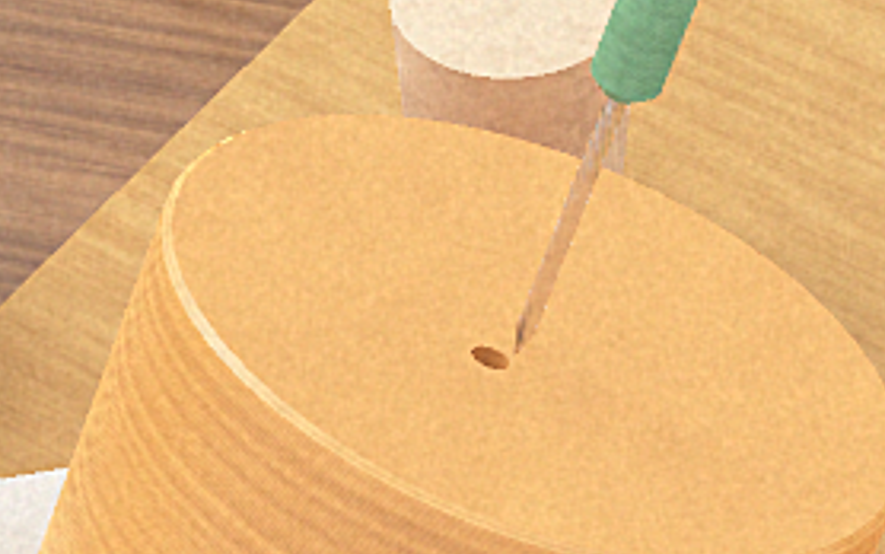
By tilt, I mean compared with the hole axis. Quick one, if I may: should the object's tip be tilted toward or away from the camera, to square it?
Toward
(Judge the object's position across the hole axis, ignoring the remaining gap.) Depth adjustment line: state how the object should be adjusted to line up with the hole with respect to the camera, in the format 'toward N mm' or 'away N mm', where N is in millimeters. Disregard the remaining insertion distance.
toward 2 mm
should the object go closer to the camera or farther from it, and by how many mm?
closer to the camera, 2 mm
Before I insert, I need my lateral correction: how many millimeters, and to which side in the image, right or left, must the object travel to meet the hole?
2 mm, left
